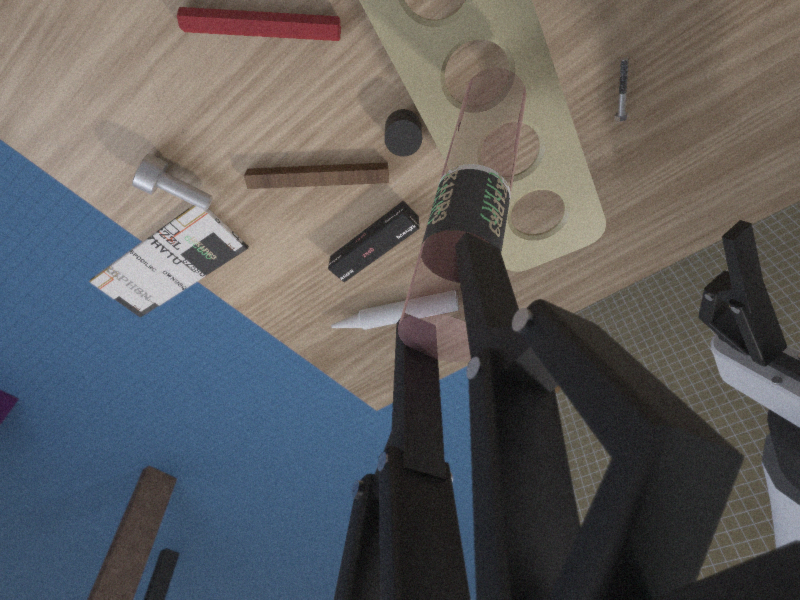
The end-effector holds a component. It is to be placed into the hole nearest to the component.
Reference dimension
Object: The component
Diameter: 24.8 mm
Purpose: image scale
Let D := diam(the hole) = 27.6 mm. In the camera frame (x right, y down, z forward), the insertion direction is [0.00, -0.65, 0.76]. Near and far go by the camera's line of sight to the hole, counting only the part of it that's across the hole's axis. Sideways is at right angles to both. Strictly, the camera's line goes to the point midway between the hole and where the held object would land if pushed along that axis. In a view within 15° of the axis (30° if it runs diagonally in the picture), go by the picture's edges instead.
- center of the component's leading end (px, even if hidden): (495, 95)
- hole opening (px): (477, 75)
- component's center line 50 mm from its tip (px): (477, 174)
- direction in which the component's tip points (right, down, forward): [0.23, -0.79, 0.57]
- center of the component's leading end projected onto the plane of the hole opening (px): (492, 85)
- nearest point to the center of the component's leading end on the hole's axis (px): (480, 84)
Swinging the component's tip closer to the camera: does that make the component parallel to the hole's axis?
no
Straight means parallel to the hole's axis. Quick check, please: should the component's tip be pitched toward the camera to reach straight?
No
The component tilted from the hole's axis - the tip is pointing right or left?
right
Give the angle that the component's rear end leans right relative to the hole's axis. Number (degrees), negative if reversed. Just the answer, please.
-18
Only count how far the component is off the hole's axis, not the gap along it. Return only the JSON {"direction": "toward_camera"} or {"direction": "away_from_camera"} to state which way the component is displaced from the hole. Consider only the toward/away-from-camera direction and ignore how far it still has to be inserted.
{"direction": "away_from_camera"}
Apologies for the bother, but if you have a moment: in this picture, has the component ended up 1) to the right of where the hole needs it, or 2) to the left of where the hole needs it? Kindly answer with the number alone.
1
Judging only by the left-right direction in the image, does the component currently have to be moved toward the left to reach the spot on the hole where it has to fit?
Yes
